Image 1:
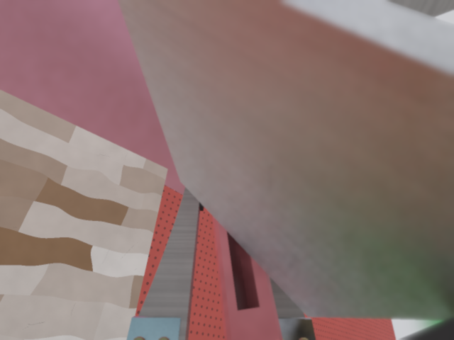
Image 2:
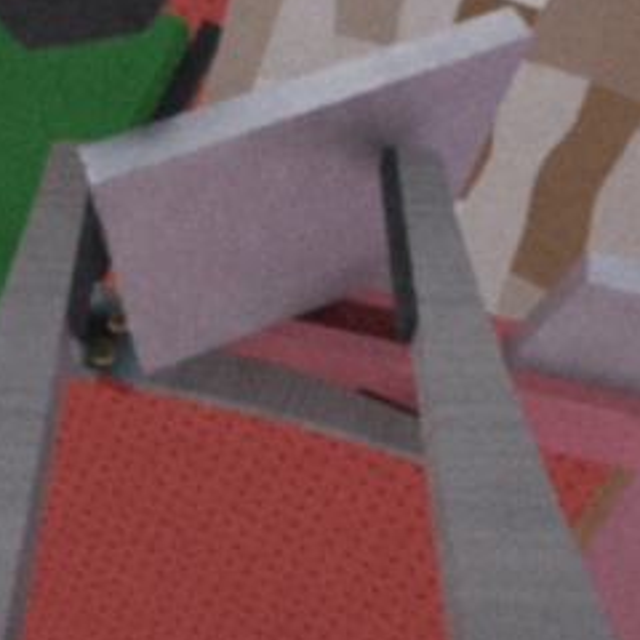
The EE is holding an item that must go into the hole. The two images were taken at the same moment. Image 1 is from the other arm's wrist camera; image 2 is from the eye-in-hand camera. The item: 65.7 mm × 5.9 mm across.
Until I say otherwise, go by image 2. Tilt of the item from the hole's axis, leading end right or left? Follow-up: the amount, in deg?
1.5 degrees right
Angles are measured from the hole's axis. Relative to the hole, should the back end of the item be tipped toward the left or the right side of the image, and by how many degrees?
Toward the right side, 1.5 degrees
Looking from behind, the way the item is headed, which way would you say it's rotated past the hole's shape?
Counterclockwise.
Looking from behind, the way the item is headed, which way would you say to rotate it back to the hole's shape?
Clockwise.
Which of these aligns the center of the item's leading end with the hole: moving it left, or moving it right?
Right
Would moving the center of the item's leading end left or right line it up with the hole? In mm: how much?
9.5 mm right
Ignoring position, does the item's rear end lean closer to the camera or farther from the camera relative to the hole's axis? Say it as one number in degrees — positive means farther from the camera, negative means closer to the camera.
+2.1
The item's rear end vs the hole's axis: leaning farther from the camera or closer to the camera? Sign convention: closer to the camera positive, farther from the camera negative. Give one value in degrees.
-2.1
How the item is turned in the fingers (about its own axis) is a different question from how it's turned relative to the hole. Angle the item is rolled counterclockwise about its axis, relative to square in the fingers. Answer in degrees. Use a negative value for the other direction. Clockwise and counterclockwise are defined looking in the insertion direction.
+23.8
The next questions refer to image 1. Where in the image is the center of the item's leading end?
[240, 233]
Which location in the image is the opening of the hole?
[233, 210]
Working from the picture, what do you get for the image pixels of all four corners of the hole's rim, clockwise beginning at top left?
[215, 146], [230, 145], [259, 307], [237, 310]
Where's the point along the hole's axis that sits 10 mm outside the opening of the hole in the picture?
[234, 199]
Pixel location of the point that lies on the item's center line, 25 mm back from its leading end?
[244, 206]
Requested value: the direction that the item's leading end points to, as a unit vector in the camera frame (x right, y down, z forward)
[0.00, 0.54, 0.84]
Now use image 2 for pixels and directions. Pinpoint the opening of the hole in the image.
[330, 311]
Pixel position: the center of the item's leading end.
[286, 305]
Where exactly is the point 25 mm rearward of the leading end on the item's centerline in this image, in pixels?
[293, 253]
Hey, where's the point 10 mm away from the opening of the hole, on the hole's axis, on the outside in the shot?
[336, 294]
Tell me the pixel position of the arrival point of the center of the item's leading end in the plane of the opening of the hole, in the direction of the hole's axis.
[286, 306]
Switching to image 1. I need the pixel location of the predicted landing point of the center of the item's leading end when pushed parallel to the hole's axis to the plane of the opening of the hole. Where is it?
[239, 234]
